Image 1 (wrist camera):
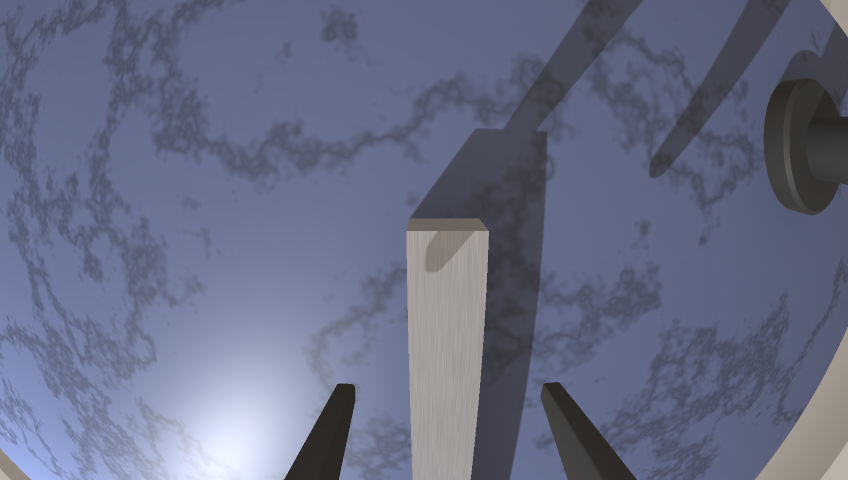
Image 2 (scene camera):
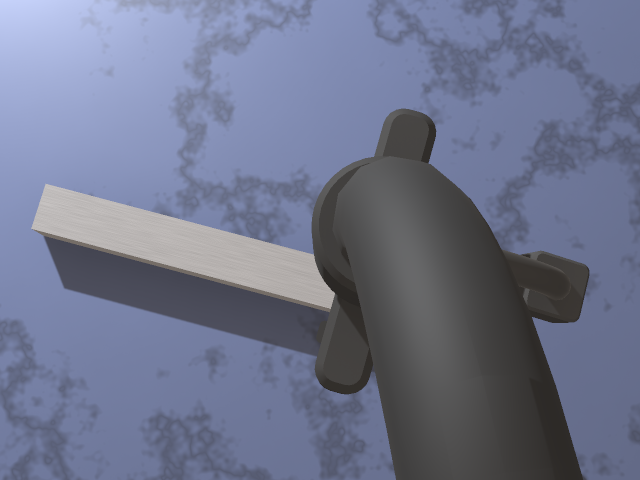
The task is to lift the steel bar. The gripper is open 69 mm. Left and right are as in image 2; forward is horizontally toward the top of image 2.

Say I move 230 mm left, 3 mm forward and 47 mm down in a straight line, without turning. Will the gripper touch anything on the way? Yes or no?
Yes
